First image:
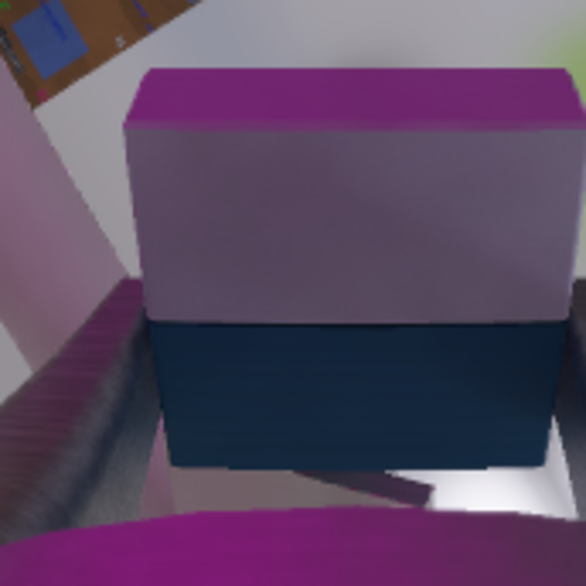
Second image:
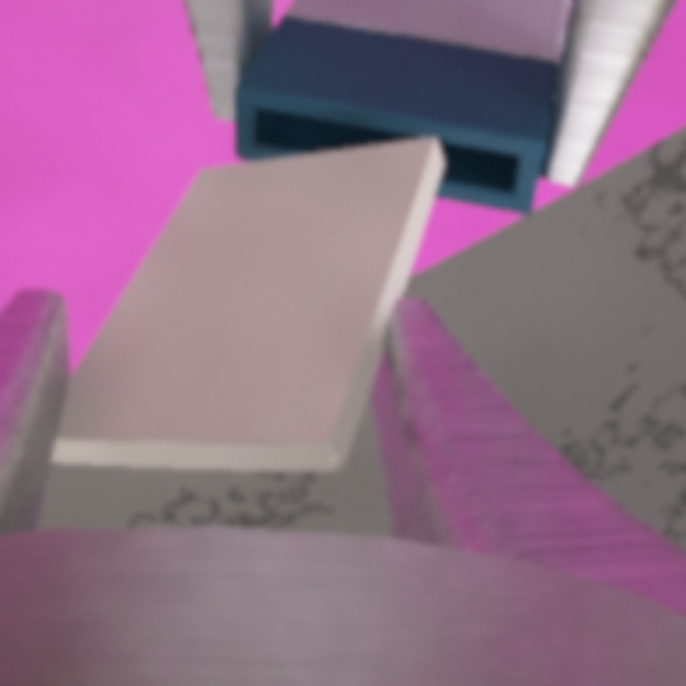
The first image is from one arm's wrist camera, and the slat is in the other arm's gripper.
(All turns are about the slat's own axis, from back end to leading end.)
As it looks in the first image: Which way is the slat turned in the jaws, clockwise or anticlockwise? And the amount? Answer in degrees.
23.4° clockwise
